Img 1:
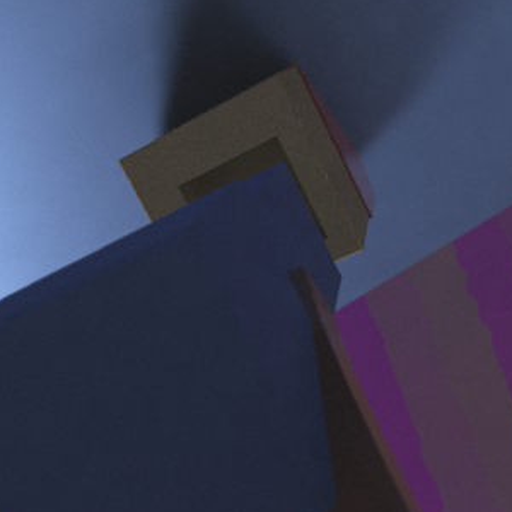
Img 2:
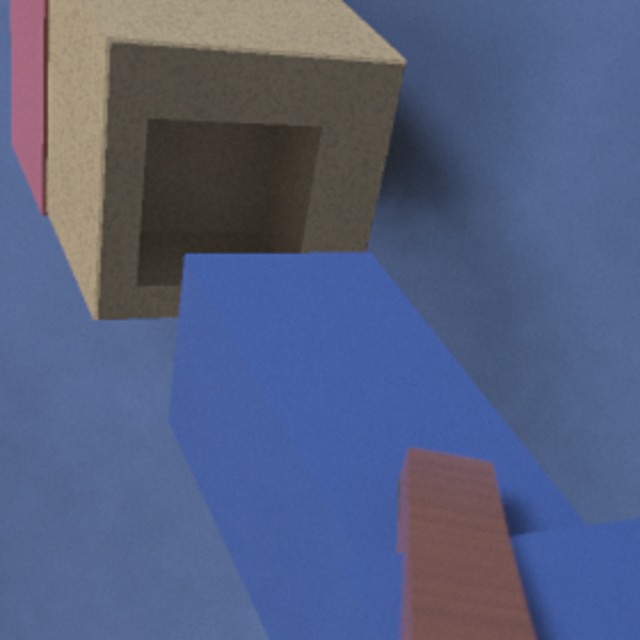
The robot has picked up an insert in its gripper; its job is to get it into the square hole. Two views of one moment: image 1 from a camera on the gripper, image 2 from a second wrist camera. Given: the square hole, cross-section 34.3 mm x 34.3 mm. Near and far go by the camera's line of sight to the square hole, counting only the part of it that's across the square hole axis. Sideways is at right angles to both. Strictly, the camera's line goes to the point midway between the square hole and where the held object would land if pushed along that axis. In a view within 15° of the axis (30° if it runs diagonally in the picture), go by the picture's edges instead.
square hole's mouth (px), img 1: (252, 212)
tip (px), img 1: (255, 246)
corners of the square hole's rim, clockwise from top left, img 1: (177, 186), (276, 135), (328, 238), (229, 283)
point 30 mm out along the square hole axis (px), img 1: (233, 235)
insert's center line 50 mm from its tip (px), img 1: (216, 306)
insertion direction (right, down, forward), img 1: [0.22, -0.30, 0.93]
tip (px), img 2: (268, 338)
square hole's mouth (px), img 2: (228, 207)
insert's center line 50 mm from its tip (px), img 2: (379, 520)
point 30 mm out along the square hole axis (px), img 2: (279, 284)
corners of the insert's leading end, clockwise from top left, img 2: (184, 254), (371, 252), (337, 408), (168, 421)
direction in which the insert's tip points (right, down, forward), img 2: [-0.41, -0.65, 0.64]
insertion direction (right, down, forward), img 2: [-0.41, -0.65, 0.64]
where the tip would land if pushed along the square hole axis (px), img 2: (205, 235)
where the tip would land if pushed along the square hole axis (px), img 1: (275, 215)

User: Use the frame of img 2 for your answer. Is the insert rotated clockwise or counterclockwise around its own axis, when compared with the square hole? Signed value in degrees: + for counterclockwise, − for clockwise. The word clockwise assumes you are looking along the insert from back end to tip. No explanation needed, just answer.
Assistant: 0.0

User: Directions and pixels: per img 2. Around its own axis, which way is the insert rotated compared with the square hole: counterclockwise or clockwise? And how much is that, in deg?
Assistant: 0.0 degrees

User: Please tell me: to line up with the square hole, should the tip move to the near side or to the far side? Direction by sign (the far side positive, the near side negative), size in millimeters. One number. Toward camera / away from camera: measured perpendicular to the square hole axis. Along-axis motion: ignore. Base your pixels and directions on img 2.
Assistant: -2.5
